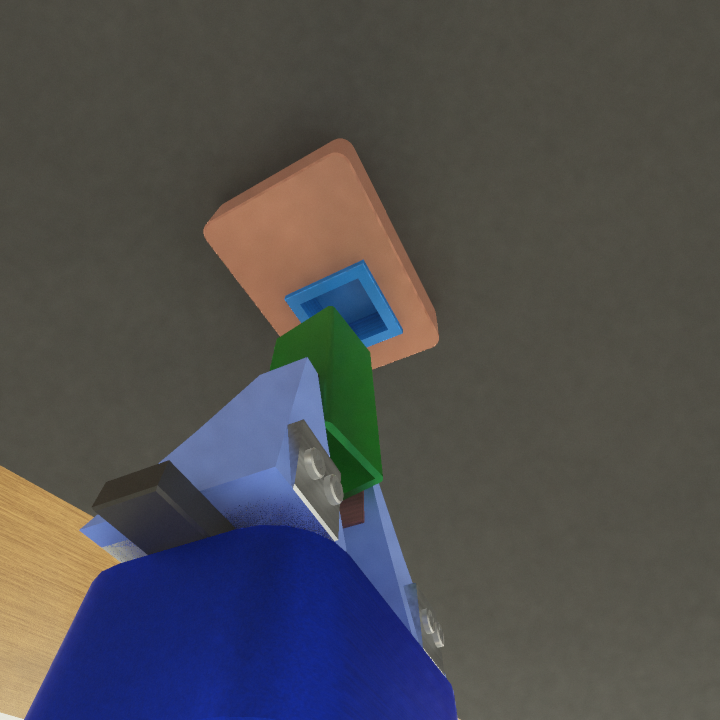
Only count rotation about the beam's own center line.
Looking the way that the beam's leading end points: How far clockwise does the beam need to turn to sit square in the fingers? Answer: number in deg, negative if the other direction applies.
10
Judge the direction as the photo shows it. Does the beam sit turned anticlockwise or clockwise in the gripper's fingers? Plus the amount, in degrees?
anticlockwise, 10°
